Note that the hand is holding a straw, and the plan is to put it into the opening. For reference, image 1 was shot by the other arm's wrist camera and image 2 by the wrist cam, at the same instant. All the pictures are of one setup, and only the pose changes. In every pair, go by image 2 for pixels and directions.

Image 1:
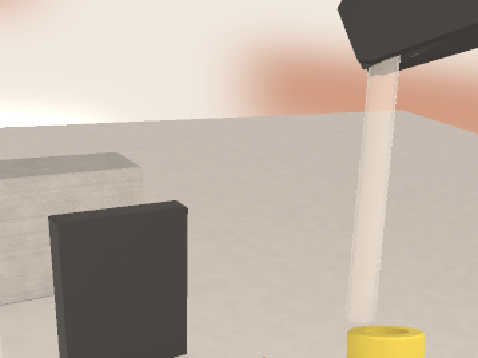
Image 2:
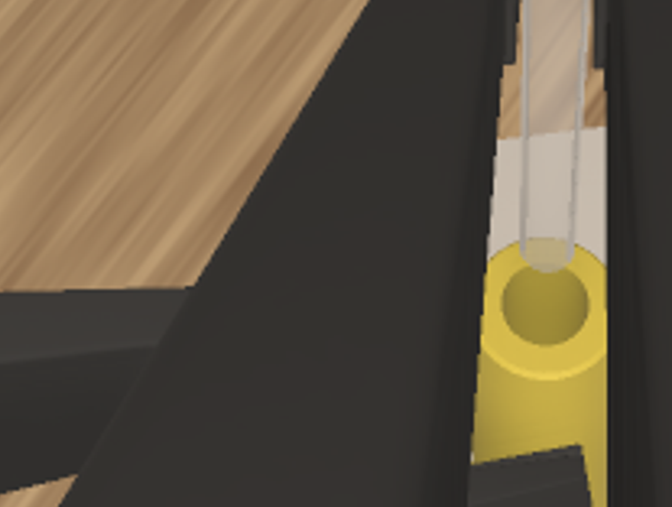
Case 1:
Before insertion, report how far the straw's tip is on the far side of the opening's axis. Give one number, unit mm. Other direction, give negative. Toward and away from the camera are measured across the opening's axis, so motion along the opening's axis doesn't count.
+4
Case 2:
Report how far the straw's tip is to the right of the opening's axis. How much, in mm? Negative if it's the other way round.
0
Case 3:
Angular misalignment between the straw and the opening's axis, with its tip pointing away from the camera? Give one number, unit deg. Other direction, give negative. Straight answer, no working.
+4
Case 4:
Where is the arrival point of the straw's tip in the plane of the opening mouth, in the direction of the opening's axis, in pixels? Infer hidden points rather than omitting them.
(546, 255)

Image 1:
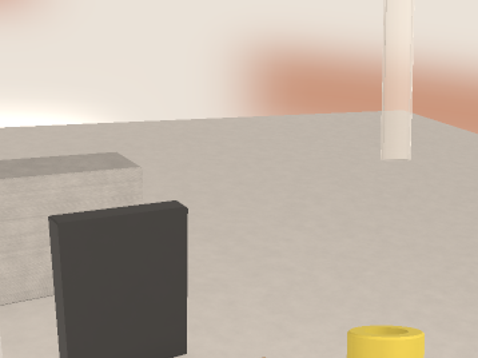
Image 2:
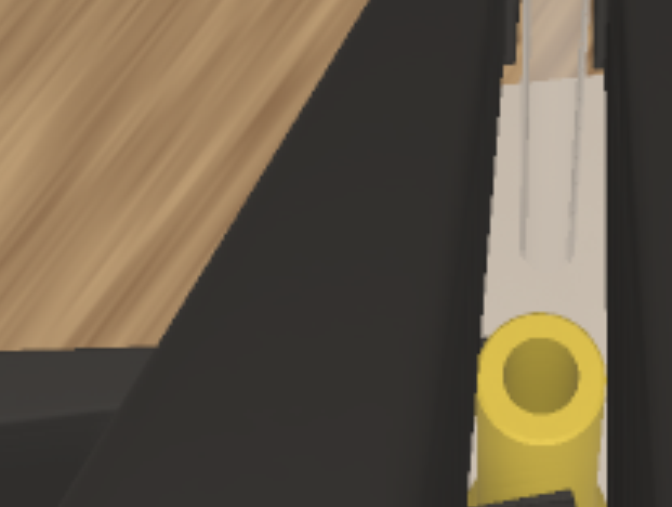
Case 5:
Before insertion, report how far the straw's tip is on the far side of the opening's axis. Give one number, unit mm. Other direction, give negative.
-1
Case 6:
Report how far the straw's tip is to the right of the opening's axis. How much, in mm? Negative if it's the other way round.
0
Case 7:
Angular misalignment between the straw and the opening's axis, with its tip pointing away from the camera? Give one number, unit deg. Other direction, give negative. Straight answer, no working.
0
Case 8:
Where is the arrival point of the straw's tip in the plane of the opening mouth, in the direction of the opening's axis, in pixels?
(542, 385)

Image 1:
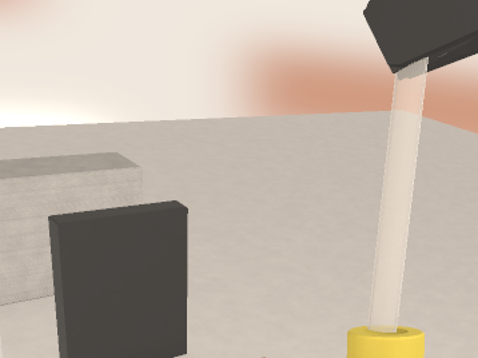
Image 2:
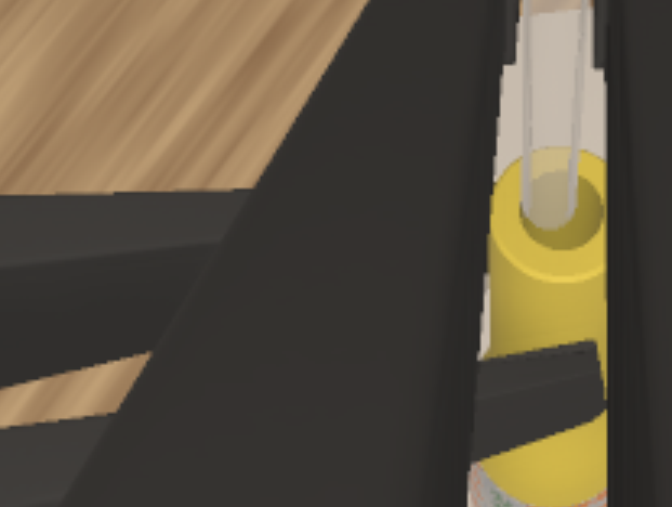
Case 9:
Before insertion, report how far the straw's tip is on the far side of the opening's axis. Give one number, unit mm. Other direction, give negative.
0
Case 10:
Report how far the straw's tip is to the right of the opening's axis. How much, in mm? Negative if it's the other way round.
-1
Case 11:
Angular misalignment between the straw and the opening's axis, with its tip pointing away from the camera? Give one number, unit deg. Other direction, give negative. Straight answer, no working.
+5
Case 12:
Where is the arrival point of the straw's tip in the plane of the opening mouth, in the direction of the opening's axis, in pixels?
(548, 204)

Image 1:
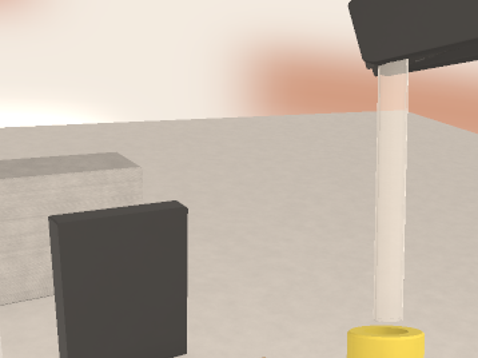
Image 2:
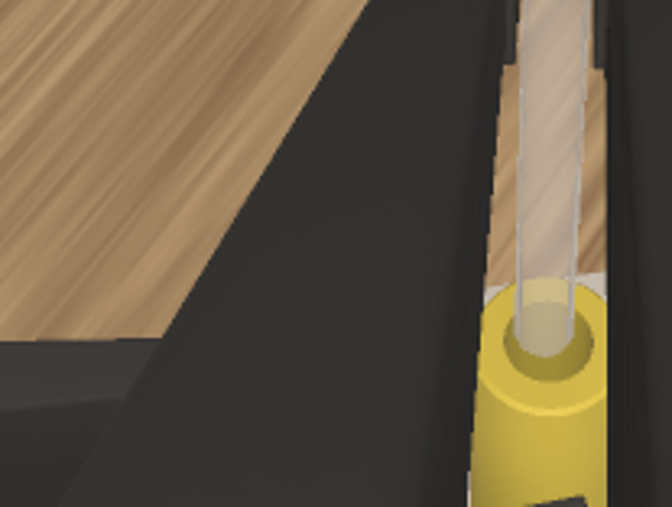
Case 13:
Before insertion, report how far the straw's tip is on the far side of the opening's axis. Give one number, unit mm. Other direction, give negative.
0
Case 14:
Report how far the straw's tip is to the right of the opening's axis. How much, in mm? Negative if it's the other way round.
0
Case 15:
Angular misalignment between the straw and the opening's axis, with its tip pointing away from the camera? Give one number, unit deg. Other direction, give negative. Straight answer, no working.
0
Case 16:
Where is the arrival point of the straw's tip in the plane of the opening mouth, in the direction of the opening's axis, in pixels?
(543, 344)

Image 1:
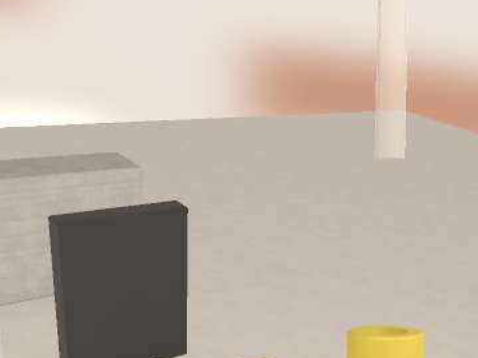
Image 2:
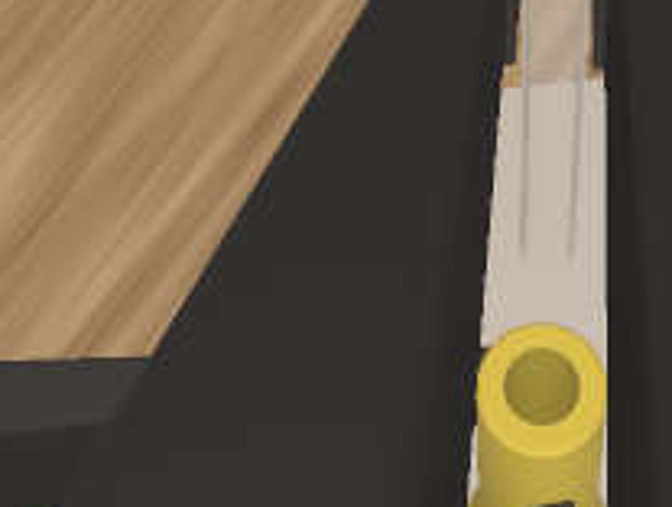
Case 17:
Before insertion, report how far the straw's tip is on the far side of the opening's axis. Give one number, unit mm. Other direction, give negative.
0
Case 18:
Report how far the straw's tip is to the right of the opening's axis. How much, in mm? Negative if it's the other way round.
0
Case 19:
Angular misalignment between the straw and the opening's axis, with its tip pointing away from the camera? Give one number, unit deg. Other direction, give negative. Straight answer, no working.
0
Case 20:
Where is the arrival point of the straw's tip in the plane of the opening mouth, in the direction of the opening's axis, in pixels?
(541, 386)
